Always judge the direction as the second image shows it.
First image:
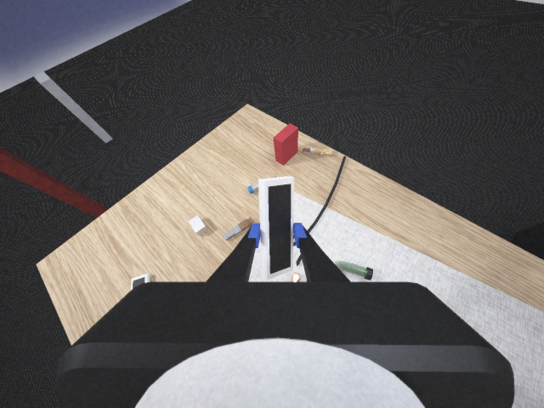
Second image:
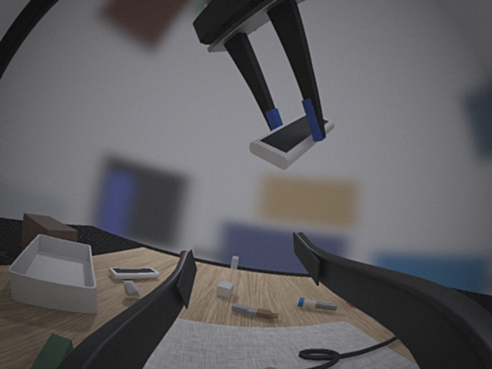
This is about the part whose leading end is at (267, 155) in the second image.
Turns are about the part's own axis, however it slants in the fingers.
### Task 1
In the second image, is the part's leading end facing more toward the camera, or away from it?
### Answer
toward

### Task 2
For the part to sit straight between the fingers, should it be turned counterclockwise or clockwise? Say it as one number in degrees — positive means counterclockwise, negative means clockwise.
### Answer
+31
